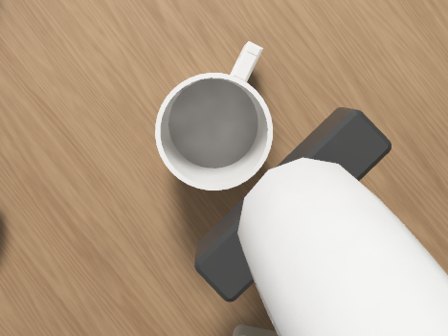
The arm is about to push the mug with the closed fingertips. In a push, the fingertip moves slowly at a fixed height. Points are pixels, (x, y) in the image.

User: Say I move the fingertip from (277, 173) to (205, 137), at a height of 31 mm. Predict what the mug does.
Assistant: It slides, and turns clockwise by about 25° (seen from above).
